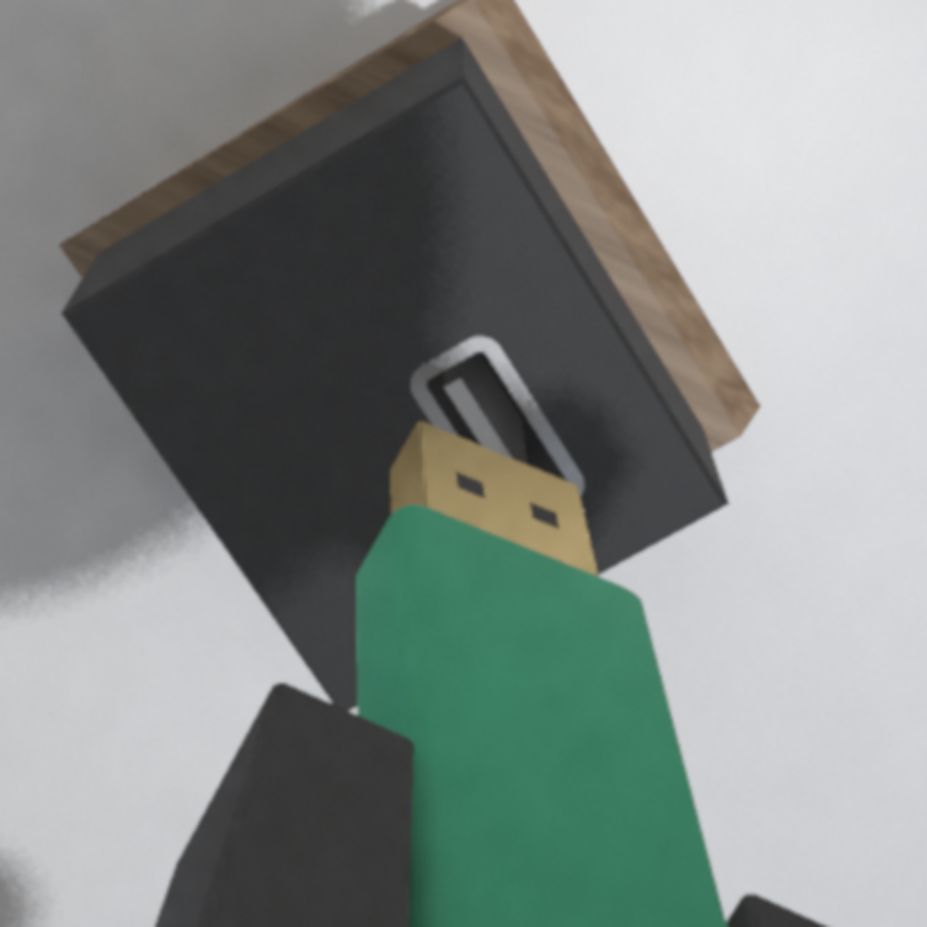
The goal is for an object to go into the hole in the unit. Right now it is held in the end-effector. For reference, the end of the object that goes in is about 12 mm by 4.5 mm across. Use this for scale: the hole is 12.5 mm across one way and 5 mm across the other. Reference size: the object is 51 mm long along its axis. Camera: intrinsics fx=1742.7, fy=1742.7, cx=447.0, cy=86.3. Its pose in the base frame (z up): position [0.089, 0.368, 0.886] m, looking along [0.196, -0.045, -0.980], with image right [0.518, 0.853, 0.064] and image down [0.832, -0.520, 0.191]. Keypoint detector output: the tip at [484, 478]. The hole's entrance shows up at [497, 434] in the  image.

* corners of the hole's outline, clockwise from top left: [422, 382], [482, 348], [571, 486], [512, 519]
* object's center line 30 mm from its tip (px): [530, 808]
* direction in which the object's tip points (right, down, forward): [-0.06, -0.34, 0.94]
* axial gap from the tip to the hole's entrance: 9.3 mm
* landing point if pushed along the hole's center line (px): [481, 420]
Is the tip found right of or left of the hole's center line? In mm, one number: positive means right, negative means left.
-1.1
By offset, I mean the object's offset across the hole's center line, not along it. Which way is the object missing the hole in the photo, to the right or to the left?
It's missing it to the left.
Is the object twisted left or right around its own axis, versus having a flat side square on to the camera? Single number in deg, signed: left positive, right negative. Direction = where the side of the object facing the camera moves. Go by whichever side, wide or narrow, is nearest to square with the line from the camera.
-34
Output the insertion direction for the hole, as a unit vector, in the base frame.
[0.00, 0.08, -1.00]
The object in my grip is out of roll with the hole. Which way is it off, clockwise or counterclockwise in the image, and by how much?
Counterclockwise, by 32°.
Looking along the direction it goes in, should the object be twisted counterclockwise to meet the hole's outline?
No.
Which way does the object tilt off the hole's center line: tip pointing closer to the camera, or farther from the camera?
closer
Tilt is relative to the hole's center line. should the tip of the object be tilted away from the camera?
yes
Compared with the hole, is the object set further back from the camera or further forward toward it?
Further forward
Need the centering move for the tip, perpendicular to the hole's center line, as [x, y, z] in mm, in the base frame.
[1.6, 0.4, 0.0]
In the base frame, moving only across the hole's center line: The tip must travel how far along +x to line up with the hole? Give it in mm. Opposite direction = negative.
+1.6
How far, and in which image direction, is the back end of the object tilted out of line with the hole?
3° to the right
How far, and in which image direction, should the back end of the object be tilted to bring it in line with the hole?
3° to the left
